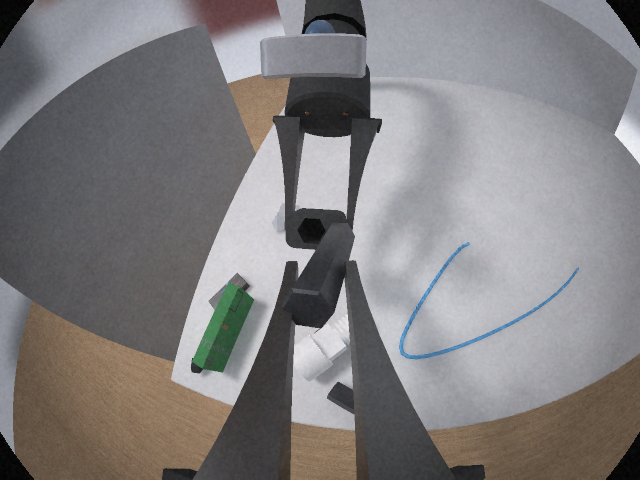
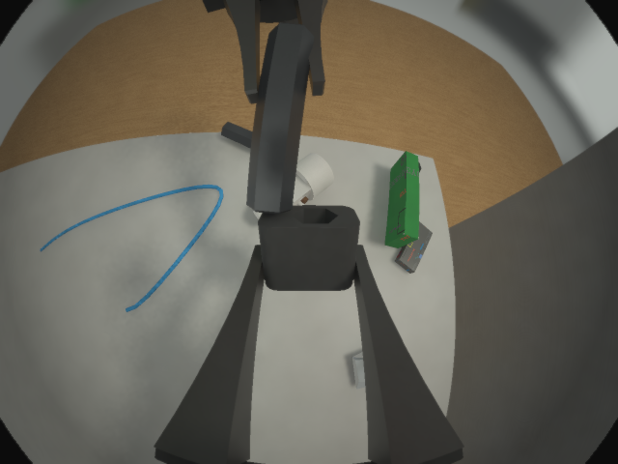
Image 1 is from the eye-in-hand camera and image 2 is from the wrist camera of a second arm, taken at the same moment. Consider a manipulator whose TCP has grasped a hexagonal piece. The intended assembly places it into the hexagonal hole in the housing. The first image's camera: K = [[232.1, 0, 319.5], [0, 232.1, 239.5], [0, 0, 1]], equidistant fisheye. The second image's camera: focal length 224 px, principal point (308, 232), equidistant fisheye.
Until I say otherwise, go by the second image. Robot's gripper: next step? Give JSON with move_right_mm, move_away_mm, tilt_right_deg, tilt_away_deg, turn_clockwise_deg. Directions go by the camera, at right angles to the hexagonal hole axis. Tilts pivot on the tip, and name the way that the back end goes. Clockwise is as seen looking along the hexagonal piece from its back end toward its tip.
{"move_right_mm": 21.2, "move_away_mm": -2.3, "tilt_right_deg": -8, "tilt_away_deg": -8, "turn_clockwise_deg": 3}
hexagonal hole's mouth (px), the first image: (311, 231)
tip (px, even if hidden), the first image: (340, 234)
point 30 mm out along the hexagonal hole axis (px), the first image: (304, 240)
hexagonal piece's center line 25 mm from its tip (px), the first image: (334, 248)
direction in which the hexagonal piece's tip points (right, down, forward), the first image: [0.23, -0.36, 0.91]
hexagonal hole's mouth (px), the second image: (315, 215)
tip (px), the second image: (268, 209)
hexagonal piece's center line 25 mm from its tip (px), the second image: (273, 154)
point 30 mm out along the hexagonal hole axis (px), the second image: (315, 149)
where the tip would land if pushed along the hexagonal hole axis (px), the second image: (269, 215)
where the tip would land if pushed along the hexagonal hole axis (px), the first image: (340, 233)
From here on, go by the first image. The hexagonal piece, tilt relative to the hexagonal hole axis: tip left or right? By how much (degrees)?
7.3° right
